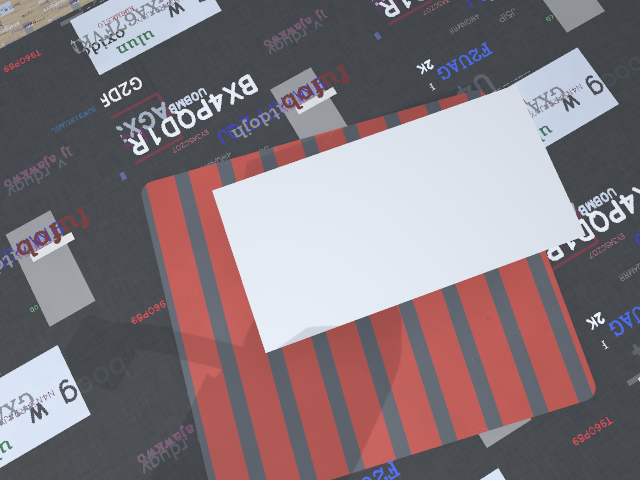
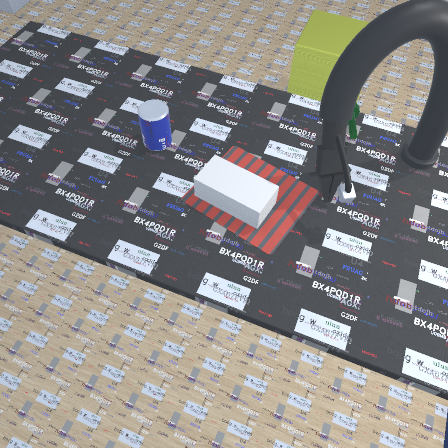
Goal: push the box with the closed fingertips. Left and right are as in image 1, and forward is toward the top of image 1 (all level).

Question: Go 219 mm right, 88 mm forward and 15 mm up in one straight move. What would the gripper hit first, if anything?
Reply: Nothing
